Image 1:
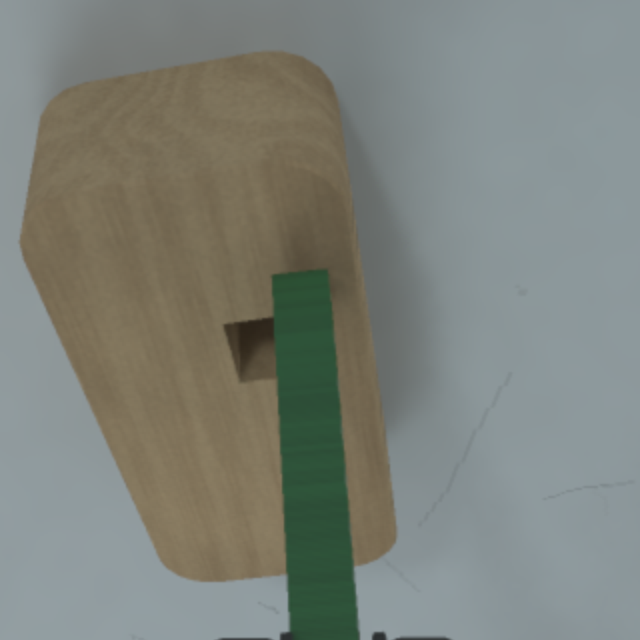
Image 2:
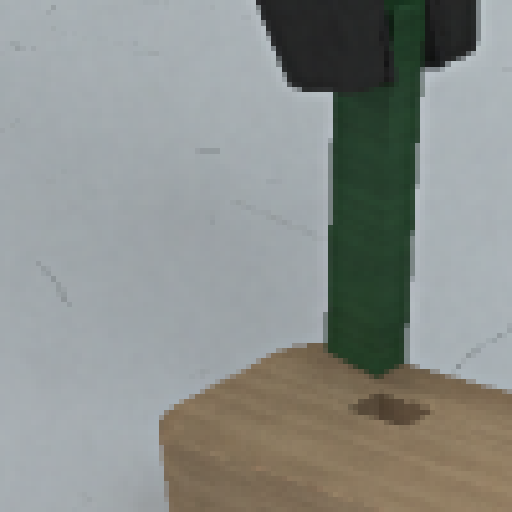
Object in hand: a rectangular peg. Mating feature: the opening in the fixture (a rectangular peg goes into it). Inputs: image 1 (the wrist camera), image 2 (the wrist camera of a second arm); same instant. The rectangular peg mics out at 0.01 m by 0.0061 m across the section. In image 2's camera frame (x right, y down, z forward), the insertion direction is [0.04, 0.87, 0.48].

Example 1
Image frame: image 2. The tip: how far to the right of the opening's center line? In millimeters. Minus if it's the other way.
-3.0

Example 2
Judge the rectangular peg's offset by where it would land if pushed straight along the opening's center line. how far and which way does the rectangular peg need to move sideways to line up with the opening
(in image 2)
3.0 mm right

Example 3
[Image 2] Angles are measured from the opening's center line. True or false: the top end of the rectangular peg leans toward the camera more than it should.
True

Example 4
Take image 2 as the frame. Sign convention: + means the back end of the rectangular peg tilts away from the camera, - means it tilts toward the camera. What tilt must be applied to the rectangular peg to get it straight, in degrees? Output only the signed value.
+6.4

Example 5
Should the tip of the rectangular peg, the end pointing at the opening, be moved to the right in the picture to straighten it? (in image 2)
Yes

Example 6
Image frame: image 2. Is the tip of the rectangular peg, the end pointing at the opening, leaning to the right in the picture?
No

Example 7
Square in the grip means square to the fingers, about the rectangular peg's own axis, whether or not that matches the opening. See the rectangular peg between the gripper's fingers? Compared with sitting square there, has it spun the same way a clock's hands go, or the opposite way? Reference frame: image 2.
It has spun the opposite way to a clock's hands, by 6.9°.

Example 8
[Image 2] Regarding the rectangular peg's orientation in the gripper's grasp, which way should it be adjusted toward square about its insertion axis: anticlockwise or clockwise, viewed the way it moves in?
Clockwise

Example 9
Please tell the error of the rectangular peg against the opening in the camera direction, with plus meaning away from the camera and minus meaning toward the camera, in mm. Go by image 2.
+11.8 mm

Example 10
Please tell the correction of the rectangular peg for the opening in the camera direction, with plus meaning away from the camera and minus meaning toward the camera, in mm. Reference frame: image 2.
-11.8 mm

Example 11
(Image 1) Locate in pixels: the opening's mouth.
(258, 351)

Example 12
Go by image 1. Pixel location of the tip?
(303, 296)

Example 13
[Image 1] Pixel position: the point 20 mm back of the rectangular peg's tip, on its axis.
(313, 452)

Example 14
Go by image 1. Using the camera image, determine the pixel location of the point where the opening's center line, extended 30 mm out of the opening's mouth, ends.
(263, 561)

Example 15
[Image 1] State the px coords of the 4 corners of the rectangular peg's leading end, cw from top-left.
(276, 273), (323, 268), (329, 318), (284, 322)

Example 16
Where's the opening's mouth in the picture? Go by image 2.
(390, 409)

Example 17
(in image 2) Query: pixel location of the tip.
(365, 359)

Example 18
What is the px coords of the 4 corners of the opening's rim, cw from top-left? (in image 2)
(346, 409), (376, 391), (435, 408), (405, 426)

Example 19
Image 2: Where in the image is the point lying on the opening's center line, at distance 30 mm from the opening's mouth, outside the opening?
(375, 202)

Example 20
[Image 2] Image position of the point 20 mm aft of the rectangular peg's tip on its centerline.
(370, 233)

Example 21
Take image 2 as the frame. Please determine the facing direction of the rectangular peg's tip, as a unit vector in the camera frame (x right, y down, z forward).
[-0.08, 0.82, 0.57]

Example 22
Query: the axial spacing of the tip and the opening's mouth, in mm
2.3 mm

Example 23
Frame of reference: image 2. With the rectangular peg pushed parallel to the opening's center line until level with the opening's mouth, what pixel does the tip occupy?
(366, 374)

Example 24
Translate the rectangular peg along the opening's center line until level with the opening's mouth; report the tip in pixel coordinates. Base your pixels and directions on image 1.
(302, 282)
